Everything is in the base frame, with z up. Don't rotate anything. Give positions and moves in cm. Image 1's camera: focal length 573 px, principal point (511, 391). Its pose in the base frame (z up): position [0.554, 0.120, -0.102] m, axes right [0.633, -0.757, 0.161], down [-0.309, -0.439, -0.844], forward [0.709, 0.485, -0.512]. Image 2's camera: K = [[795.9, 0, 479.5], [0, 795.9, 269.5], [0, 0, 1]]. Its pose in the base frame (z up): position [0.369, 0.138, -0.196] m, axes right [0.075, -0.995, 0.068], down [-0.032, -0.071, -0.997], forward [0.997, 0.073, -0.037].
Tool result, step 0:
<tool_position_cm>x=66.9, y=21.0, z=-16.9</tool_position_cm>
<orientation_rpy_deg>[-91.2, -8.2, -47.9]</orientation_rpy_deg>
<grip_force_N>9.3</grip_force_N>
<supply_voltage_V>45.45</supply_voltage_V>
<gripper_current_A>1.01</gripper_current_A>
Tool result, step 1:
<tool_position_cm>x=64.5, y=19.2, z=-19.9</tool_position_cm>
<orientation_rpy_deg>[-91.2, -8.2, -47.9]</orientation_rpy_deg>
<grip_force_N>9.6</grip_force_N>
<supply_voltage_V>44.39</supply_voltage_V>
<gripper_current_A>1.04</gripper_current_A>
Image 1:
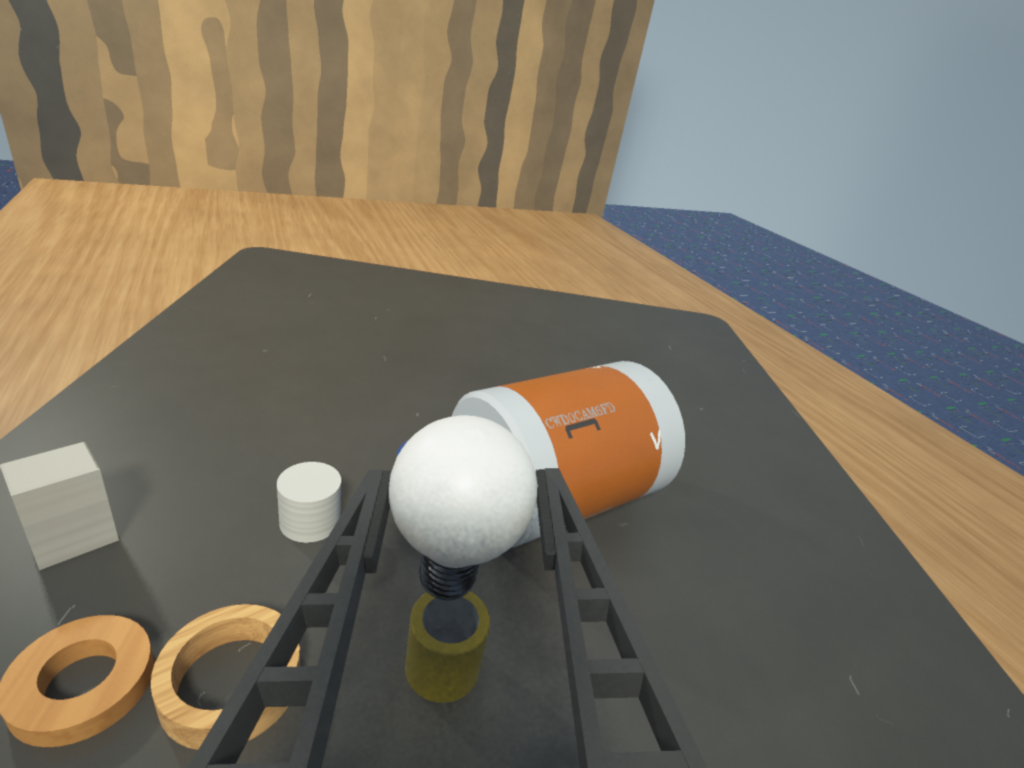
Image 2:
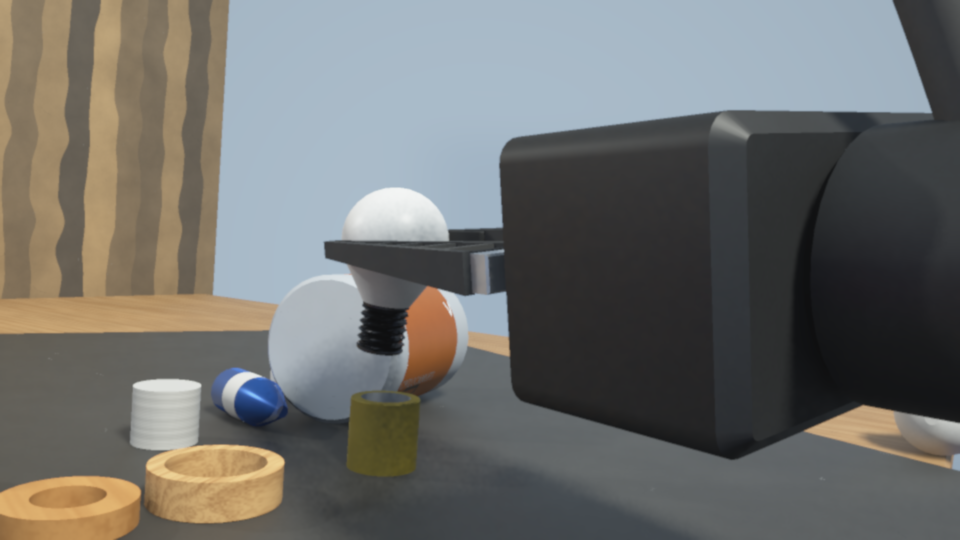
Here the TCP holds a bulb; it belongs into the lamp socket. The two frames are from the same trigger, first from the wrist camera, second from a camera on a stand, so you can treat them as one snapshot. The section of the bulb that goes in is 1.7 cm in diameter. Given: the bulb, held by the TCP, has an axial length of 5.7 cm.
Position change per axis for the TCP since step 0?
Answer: x=-2.4, y=-1.8, z=-3.0

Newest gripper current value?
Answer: 1.04 A
